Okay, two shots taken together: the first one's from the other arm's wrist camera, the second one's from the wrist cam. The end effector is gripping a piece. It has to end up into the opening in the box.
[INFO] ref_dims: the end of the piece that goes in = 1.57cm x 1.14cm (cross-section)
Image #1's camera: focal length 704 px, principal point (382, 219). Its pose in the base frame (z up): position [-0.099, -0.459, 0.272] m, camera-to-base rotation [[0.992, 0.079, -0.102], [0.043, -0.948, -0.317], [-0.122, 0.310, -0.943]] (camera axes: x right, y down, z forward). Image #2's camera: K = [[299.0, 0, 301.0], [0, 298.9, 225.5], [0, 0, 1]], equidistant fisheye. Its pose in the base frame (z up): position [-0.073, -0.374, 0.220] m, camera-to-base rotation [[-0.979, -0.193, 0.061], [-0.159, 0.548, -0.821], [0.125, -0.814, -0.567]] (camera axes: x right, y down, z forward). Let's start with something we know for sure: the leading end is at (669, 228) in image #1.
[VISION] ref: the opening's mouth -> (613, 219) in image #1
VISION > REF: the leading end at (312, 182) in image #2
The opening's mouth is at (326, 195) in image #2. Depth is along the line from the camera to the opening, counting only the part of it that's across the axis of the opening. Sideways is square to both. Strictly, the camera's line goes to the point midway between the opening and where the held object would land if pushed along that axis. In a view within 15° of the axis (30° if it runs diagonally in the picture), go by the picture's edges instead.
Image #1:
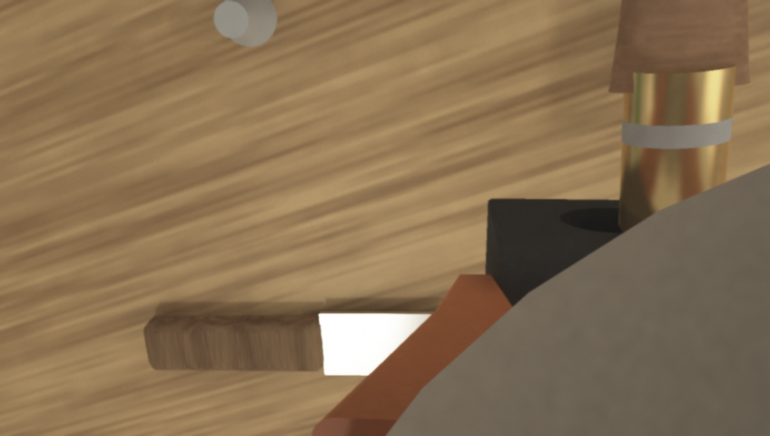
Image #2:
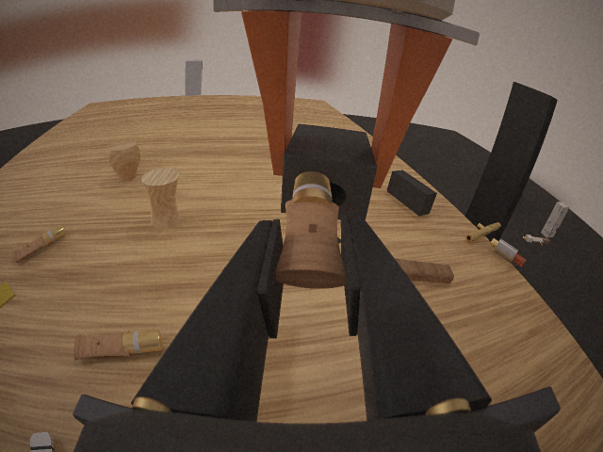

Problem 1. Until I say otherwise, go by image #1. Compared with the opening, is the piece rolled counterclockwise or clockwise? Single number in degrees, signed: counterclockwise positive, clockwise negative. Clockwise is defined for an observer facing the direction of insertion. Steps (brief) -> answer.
Across its leading end, its midline runs from (622, 230) to (716, 225)
Matched to the opening, that would run from (622, 230) to (717, 225)
So it's rolled about 1° counterclockwise
Answer: +1

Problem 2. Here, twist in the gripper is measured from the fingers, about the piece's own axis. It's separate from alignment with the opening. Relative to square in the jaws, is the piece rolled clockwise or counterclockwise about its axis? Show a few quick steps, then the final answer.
Across its leading end, its midline runs from (622, 230) to (716, 225)
Square in the fingers, that would run from (624, 233) to (713, 223)
So it's rolled about 8° clockwise
Answer: Clockwise

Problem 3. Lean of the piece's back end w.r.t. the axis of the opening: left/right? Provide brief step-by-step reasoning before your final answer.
Leading end at (669, 228)
30 mm back along its center line: (681, 35)
If it were straight, that would be at (693, 34)
The difference has a component of 11.5 px left
At about 7.41 px/mm, that's 11.5 / 7.41 = 1.6 mm
Its back end leans asin(1.6 / 30) = 3° that way, so its leading end points right
Answer: Left

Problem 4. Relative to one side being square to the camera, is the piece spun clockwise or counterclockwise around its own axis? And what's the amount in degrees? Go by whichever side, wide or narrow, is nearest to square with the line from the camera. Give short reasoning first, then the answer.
Across its leading end, its midline runs from (622, 230) to (716, 225)
Square to the camera, that would run from (620, 225) to (720, 231)
So it's rolled about 19° counterclockwise
Answer: 19° counterclockwise

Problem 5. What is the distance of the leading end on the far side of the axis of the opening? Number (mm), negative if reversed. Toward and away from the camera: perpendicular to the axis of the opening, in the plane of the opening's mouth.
-3.7

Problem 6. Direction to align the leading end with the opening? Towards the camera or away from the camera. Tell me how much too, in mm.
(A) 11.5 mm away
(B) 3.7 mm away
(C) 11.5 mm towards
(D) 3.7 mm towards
B

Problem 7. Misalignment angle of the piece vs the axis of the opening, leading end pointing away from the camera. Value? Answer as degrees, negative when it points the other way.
+3

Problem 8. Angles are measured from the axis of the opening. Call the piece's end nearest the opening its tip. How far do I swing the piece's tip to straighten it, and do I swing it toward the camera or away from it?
3°, toward the camera
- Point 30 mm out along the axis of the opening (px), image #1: (631, 37)
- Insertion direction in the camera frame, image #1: [0.01, 0.95, 0.31]
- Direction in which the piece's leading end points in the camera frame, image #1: [0.08, 0.93, 0.35]
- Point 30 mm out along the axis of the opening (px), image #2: (324, 233)
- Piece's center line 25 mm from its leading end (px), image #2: (312, 209)
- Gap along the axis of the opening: 0.7 mm
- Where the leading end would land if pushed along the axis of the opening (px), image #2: (312, 181)
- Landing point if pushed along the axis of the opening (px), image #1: (668, 232)

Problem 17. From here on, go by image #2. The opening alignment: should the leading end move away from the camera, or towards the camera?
Away

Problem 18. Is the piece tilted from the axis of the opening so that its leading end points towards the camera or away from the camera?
Away
